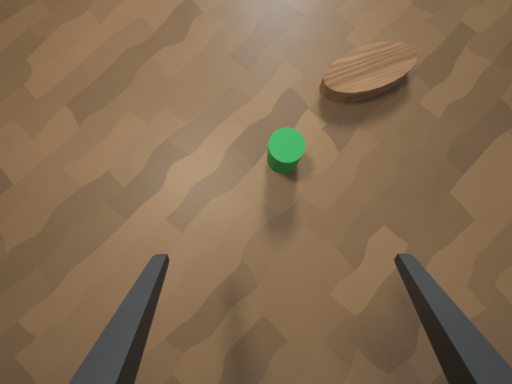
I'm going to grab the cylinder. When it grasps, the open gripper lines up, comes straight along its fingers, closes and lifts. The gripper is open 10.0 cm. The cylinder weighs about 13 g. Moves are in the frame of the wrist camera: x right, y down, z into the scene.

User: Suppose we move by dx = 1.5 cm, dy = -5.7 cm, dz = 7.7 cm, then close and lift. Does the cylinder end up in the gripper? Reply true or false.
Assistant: true

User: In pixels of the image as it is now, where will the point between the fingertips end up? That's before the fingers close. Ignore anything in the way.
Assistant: (291, 154)

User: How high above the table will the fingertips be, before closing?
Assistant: 0.8 cm
